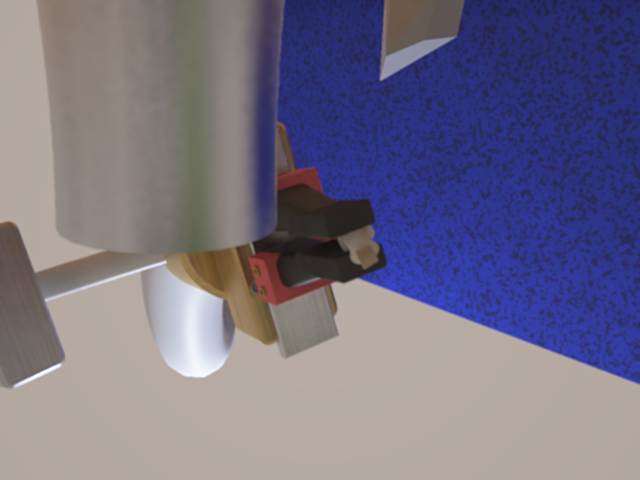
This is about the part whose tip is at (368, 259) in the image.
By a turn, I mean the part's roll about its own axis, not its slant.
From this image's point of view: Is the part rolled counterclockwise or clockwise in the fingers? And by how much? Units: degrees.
counterclockwise, 14.0 deg

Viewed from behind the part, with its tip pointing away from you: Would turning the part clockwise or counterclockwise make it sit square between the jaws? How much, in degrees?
counterclockwise, 14.0 deg
